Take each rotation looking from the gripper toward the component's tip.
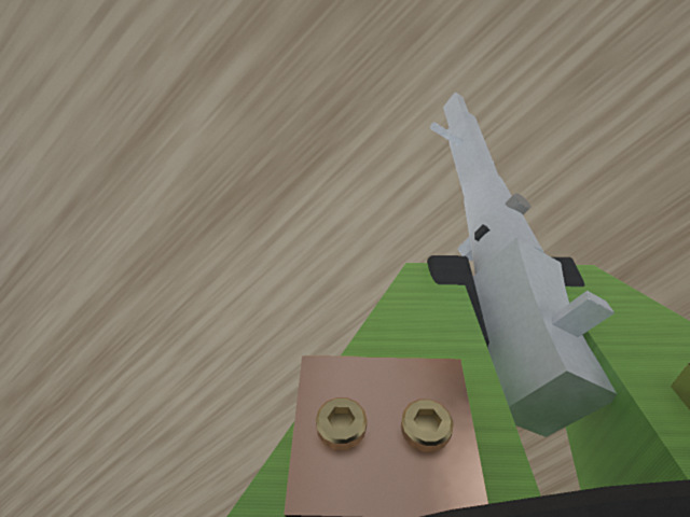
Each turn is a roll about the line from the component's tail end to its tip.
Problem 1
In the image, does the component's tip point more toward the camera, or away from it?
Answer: Away

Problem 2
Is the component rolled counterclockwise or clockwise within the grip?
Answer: Clockwise

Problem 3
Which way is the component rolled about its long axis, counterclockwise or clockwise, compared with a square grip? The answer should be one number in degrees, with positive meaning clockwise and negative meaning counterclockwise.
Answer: 31.7
